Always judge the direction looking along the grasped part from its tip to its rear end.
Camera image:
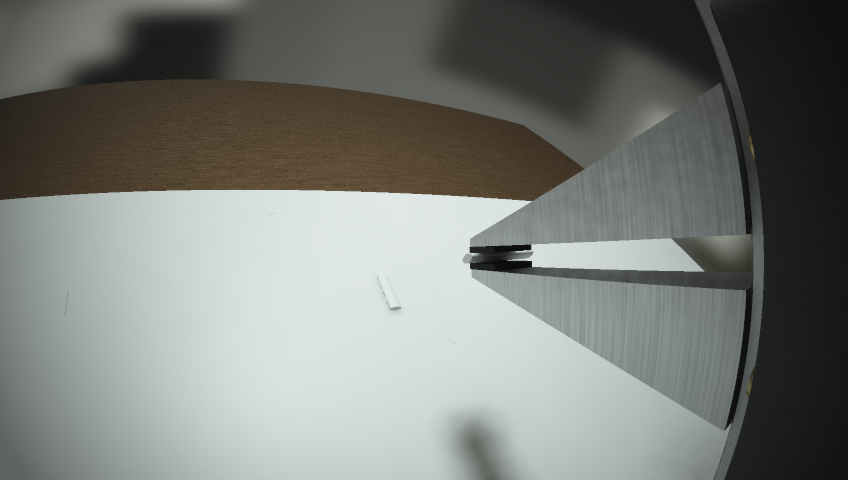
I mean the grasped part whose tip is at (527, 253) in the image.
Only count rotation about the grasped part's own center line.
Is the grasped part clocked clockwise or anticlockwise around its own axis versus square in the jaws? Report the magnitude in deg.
Clockwise, 15.7°
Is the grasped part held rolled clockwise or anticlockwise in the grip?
Clockwise
